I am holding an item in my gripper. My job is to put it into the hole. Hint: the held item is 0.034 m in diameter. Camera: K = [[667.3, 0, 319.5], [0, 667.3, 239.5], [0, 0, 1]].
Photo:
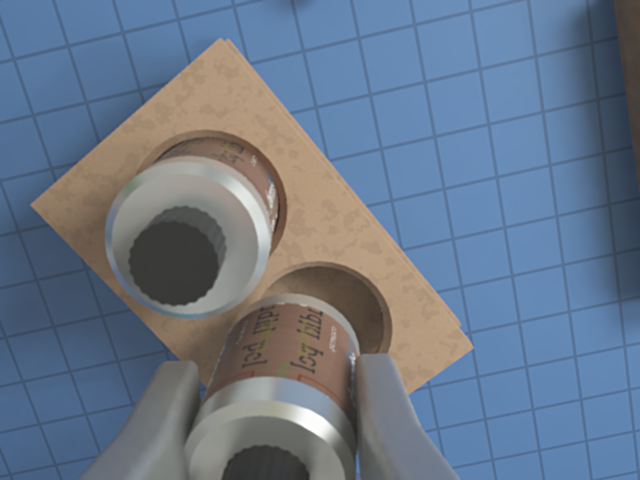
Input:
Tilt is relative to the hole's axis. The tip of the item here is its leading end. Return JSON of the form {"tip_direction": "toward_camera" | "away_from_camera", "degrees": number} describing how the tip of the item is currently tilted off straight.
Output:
{"tip_direction": "toward_camera", "degrees": 6}
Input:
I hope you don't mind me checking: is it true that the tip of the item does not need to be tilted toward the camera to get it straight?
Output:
Yes
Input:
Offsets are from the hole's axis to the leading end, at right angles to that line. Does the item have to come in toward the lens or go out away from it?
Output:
in
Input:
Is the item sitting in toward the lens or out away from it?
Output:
out
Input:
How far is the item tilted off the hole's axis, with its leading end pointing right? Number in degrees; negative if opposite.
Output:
5
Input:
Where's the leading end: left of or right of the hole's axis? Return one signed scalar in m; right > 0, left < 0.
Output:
-0.006
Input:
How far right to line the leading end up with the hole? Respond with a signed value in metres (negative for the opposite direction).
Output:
0.006
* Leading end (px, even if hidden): (293, 349)
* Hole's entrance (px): (318, 331)
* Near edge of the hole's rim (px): (319, 268)
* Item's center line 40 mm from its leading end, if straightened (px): (288, 436)
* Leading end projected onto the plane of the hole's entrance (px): (294, 338)
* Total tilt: 7°
